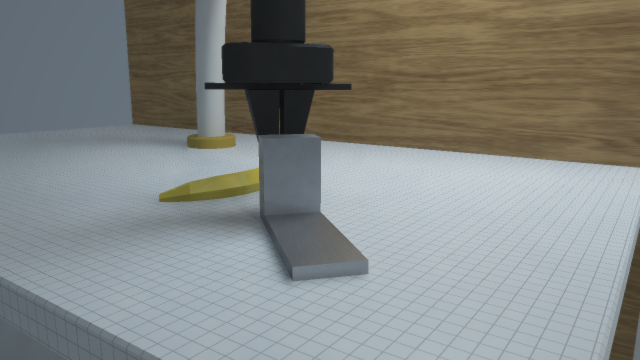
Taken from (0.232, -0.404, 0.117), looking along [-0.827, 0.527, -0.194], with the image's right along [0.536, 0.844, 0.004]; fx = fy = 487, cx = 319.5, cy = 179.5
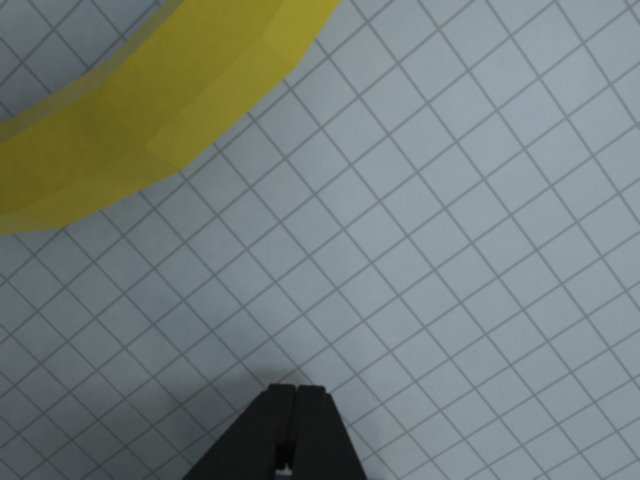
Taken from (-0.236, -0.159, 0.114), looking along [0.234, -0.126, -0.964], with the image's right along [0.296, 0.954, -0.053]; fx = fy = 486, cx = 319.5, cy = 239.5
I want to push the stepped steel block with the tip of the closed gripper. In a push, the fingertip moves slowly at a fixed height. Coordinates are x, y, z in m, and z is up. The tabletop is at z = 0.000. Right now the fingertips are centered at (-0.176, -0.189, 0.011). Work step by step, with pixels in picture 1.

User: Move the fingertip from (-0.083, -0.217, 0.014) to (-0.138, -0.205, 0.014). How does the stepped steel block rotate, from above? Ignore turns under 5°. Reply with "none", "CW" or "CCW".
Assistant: Center of mass: (295, 196)
Path: (303, 218) to (285, 202)
The line of the push goes through the center of mass.
That leaves almost no lever to turn it.
Answer: none
